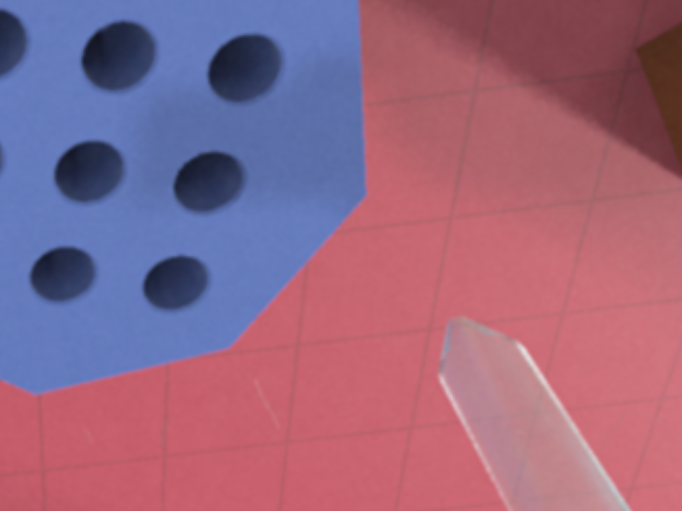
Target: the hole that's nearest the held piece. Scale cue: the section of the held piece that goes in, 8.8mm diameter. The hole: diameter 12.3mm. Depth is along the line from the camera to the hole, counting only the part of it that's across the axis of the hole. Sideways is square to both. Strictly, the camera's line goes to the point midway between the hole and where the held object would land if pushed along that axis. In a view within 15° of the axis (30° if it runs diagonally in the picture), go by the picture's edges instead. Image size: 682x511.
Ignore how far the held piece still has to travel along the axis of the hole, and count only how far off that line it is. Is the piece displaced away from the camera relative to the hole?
Yes
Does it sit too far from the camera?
Yes.
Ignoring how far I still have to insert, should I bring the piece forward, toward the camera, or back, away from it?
I should bring it forward.
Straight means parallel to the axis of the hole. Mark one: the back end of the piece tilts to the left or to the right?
left
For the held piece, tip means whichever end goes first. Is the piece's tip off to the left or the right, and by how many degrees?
The right, 7°
